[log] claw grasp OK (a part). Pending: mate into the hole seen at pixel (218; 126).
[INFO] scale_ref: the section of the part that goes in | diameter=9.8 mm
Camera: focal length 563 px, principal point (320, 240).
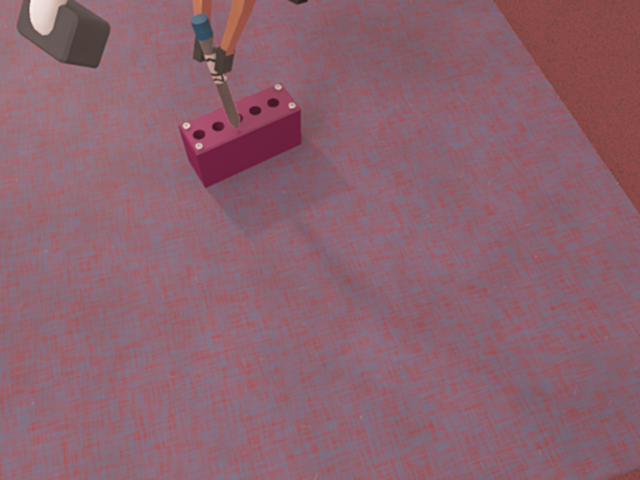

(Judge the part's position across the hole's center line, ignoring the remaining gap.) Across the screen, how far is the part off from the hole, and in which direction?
14.5 mm to the right

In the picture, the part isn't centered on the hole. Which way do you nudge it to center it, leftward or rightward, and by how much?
Leftward, 14.5 mm

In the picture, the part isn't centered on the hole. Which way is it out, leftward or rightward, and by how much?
Rightward, 14.5 mm

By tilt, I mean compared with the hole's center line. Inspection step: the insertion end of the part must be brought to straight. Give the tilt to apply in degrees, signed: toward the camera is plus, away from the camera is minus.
-9°

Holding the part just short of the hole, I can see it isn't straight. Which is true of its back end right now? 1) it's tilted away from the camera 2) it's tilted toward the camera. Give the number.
1

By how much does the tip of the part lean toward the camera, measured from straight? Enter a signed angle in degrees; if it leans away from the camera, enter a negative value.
9°

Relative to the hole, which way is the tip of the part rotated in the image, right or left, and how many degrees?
Right, 7 degrees

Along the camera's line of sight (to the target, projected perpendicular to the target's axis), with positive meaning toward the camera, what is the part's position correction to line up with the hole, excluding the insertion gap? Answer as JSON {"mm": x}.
{"mm": -6.6}

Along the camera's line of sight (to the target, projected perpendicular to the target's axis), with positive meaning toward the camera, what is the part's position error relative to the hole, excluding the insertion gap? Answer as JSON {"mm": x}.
{"mm": 6.6}
